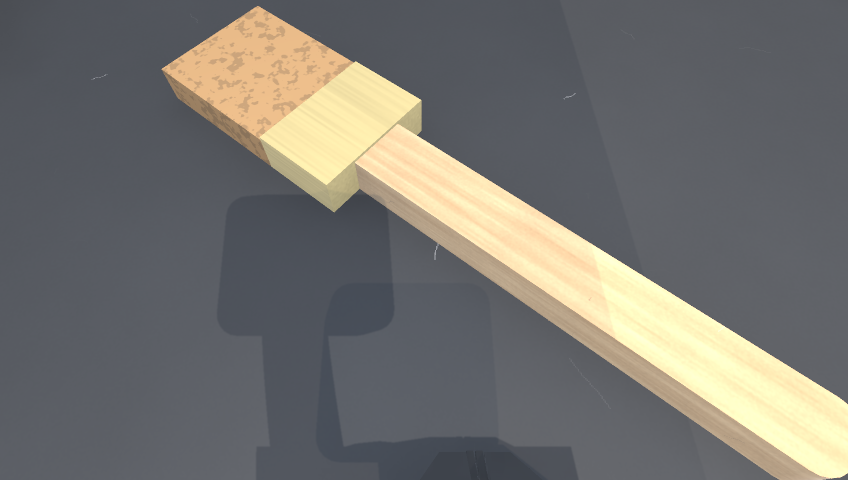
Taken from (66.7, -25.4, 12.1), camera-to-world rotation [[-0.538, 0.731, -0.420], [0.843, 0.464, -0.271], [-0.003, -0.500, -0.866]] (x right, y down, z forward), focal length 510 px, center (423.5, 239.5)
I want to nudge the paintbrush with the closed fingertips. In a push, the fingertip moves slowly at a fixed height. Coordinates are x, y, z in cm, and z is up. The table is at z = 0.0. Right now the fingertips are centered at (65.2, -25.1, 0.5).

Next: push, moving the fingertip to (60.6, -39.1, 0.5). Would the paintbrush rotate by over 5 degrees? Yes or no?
No
